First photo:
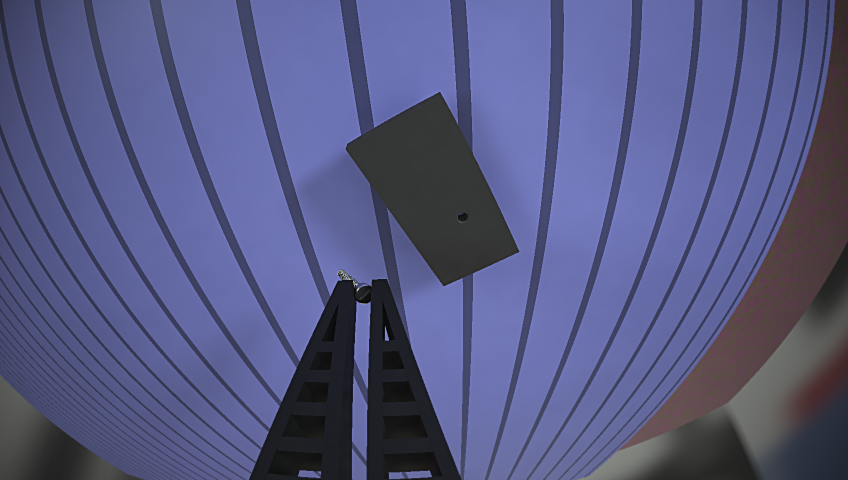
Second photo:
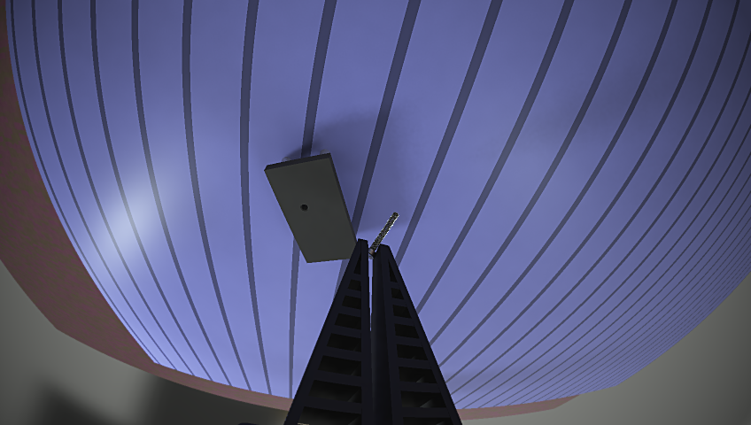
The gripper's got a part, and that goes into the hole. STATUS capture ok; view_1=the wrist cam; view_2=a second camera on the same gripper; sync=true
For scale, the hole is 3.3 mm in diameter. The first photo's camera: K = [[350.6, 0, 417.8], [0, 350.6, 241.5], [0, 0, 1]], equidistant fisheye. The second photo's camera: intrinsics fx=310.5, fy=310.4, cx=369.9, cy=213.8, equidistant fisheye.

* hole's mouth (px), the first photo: (463, 217)
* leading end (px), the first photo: (341, 273)
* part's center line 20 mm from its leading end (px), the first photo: (360, 290)
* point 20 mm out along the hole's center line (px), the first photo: (475, 256)
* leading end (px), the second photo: (396, 213)
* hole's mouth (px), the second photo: (304, 207)
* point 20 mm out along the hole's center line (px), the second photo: (296, 236)
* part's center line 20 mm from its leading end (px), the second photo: (373, 247)
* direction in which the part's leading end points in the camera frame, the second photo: [0.52, -0.72, 0.46]
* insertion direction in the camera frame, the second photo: [0.02, -0.64, 0.77]
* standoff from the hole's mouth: 7 mm
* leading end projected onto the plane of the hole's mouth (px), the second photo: (395, 204)
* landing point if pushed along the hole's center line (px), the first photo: (343, 260)
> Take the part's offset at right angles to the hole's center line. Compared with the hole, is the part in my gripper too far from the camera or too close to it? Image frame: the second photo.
It's too close to the camera.
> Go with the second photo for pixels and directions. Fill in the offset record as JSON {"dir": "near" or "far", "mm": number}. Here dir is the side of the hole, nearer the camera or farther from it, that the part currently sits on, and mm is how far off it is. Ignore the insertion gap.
{"dir": "near", "mm": 8}
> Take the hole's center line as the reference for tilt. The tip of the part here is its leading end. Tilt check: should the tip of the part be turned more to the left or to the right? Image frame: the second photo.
left
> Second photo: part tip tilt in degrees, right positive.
28
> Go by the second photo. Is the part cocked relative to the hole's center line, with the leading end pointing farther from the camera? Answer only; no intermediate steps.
no
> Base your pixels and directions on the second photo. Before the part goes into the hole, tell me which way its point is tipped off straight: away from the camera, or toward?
Toward
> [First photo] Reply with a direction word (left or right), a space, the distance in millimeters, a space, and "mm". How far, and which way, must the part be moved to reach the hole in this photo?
right 41 mm
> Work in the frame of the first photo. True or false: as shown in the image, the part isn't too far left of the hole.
False
